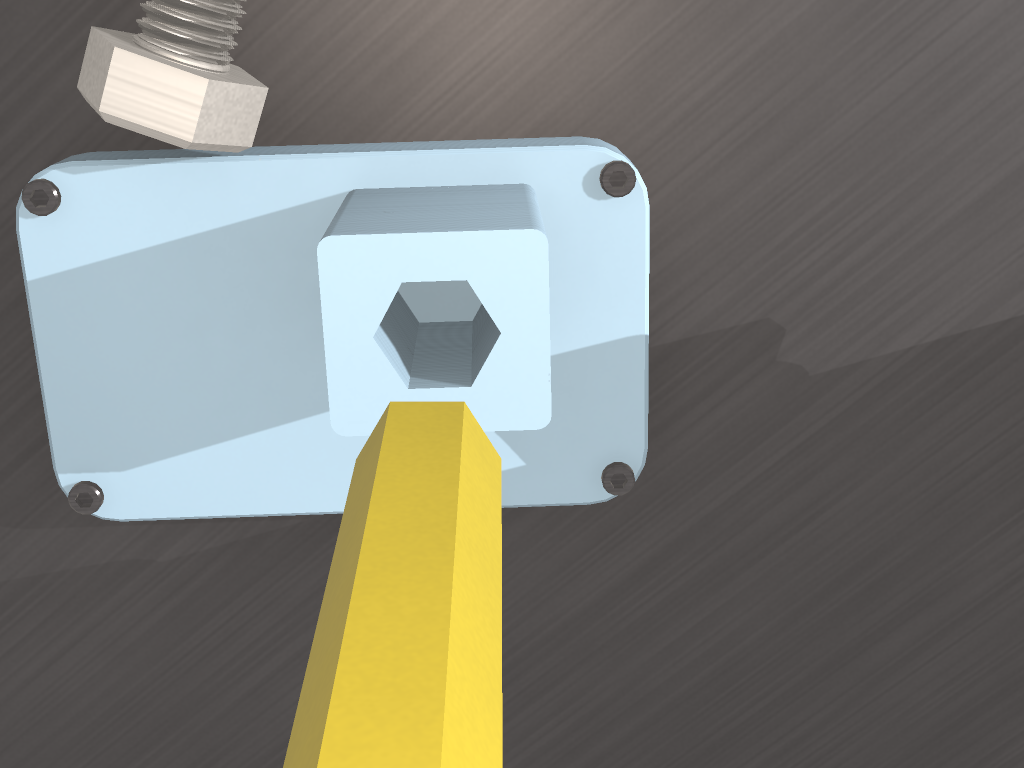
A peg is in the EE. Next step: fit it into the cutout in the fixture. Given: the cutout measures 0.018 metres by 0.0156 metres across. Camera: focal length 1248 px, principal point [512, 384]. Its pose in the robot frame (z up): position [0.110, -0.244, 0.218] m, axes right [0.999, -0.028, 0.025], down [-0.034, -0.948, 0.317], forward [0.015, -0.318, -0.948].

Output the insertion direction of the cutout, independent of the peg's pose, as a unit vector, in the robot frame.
[0.00, 0.00, -1.00]
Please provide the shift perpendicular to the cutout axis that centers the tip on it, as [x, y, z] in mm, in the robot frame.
[0.5, 7.9, 0.0]
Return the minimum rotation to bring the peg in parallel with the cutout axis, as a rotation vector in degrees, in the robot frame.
[-5, 1, 0]
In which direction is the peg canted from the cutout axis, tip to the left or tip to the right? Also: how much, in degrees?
0°
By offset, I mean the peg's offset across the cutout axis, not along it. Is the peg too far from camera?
Yes
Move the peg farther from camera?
No
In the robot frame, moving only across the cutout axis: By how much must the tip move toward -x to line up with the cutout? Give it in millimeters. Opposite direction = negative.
-0.5
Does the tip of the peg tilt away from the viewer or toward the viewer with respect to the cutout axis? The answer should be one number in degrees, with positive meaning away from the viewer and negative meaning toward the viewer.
-5
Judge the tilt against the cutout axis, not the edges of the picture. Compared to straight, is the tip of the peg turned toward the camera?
Yes
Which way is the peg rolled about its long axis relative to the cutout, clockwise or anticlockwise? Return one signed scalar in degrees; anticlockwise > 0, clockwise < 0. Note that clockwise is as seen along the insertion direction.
-2
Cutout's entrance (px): [437, 335]
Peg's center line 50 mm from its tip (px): [398, 721]
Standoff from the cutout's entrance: 26.6 mm
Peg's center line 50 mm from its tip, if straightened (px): [406, 682]
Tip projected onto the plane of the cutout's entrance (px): [435, 388]
